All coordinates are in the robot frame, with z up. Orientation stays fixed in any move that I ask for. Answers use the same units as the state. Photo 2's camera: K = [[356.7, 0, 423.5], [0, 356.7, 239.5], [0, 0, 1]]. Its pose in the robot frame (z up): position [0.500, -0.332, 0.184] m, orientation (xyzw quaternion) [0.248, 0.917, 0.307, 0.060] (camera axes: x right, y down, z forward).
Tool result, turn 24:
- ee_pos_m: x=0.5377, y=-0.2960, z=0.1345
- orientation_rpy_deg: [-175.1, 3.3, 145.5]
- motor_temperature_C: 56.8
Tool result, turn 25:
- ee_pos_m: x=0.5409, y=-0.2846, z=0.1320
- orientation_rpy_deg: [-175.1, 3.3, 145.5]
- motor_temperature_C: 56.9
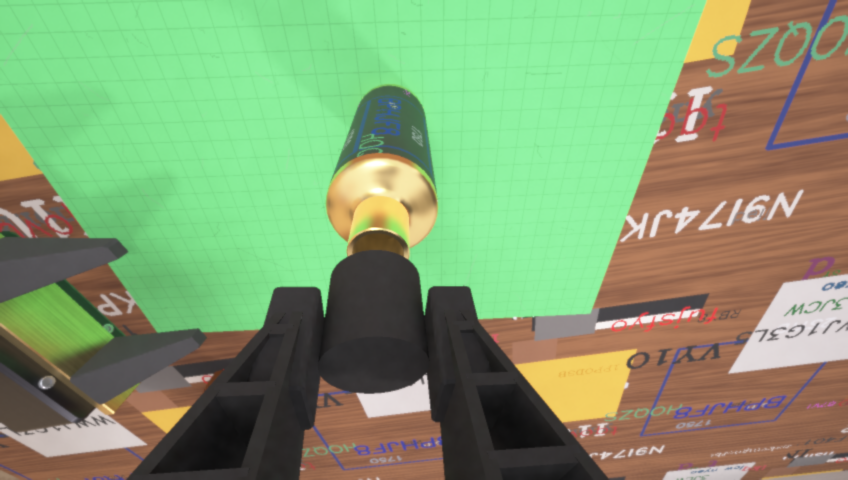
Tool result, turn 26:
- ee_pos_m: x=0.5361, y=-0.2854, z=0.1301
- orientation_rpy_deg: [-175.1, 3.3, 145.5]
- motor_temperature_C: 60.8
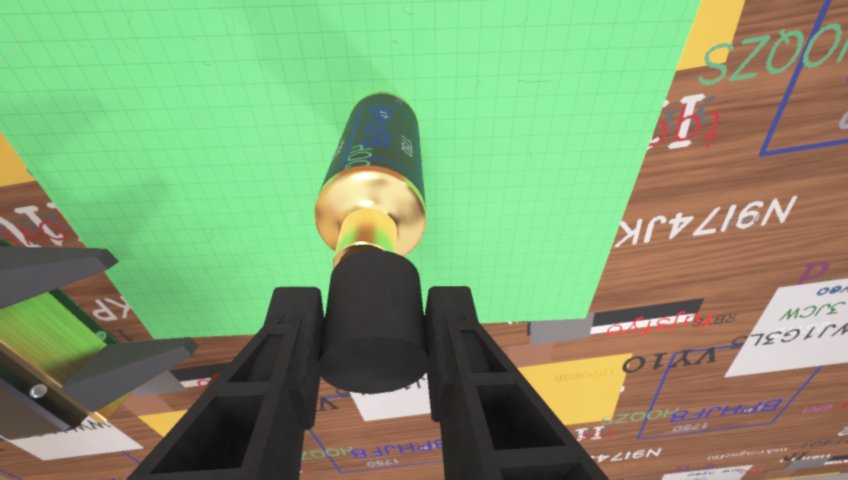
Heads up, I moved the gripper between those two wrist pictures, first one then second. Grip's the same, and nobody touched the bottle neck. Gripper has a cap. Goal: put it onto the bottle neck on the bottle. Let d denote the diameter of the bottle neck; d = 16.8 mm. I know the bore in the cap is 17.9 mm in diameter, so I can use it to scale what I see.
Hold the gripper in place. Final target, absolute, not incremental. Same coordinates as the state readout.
x=0.5361, y=-0.2854, z=0.1301
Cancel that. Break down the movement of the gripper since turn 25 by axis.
x=-0.0048, y=-0.0008, z=-0.0019
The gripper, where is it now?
x=0.5361, y=-0.2854, z=0.1301
